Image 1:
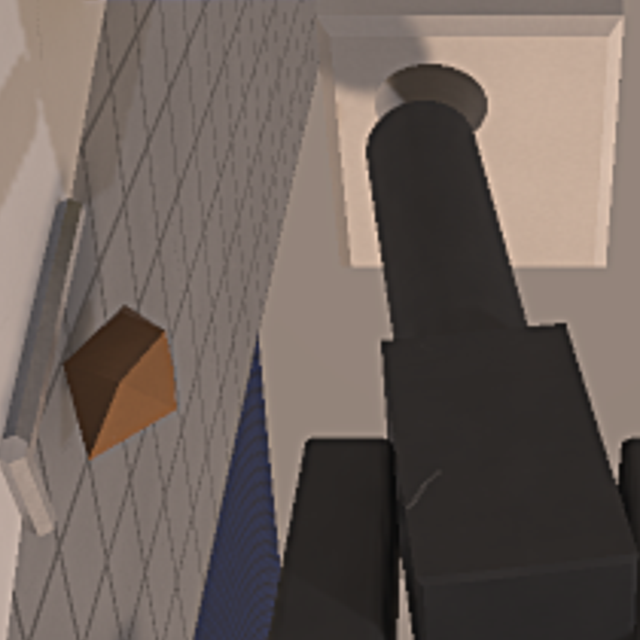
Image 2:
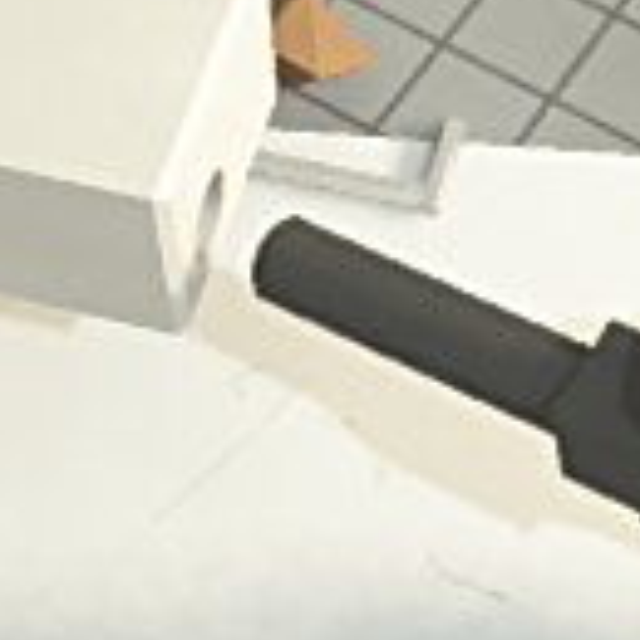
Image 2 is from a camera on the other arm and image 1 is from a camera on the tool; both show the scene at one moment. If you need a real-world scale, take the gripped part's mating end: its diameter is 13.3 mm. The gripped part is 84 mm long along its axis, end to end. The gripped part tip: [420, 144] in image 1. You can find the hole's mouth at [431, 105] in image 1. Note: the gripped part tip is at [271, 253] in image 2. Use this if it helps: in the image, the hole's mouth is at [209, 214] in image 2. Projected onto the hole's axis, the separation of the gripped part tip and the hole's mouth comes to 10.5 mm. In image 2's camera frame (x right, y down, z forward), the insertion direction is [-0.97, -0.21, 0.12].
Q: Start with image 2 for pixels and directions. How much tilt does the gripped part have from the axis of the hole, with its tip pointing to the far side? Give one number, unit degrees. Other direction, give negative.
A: 15
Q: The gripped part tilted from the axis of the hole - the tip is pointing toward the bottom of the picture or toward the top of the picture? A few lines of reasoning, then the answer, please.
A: Tip at [271, 253]
50 mm back along its center line: [572, 391]
If it were straight, that would be at [608, 330]
The difference has a component of 65.1 px toward the bottom of the picture
At about 7.22 px/mm, that's 65.1 / 7.22 = 9.0 mm
Its tail end leans asin(9.0 / 50) = 10° that way, so its tip points toward the top of the picture
So: up
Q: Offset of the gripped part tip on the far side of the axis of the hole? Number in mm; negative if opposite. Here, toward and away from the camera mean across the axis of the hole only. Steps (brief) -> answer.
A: Image 2: tip at [271, 253], hole at [209, 214]
Image 1: tip at [420, 144], hole at [431, 105]
Let g be the gap along the axis, d the offset away from image 2's camera, and s the offset downward in image 2
s ≈ 3.6 mm
In image 2 it looks 10.0 mm out along the axis: 0.97 g + 0.22 d = 10.0
In image 1 it looks -1.1 mm across the axis (right is positive): -0.84 d - 0.54 s = -1.1
Solving: g = 10.5 mm, d = -1.0 mm
So: -1.0
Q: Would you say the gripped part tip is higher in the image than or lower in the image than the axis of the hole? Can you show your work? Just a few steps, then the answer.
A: Tip at [271, 253], hole at [209, 214]
Gap along the axis ≈ 10.5 mm
Pushed straight in, it lands at [202, 238]
Its miss has a component of 24.4 px toward the bottom of the picture
Scale that way ≈ 6.85 px/mm
Offset = 24.4 / 6.85 = 3.6 mm
So: lower
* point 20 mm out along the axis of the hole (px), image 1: [426, 223]
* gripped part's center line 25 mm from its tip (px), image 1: [443, 253]
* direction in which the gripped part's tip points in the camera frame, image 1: [-0.14, -0.47, 0.87]
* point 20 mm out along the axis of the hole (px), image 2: [341, 244]
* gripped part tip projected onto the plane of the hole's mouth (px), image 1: [422, 84]
